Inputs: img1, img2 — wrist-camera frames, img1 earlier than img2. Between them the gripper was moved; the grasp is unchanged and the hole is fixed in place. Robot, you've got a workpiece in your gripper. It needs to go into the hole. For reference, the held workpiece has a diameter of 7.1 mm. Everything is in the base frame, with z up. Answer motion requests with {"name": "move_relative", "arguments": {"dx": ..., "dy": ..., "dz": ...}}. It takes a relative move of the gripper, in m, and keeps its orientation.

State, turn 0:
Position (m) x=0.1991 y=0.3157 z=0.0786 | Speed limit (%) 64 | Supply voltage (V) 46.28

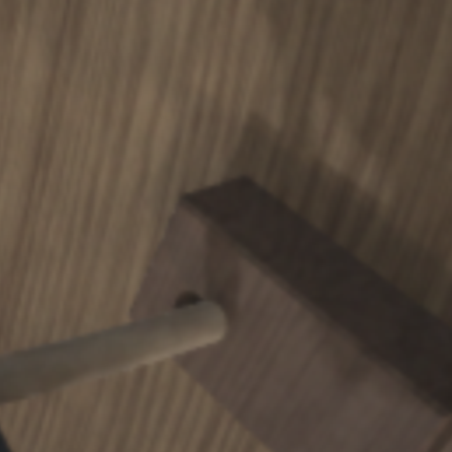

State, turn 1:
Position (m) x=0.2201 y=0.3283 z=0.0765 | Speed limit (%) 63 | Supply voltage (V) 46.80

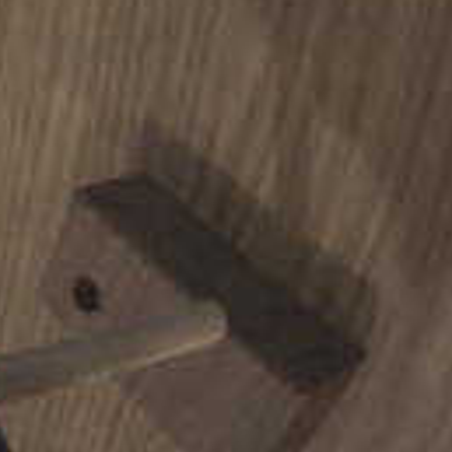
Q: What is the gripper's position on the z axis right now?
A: 0.0765

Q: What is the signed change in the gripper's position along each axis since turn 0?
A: x=0.0210 y=0.0126 z=-0.0021
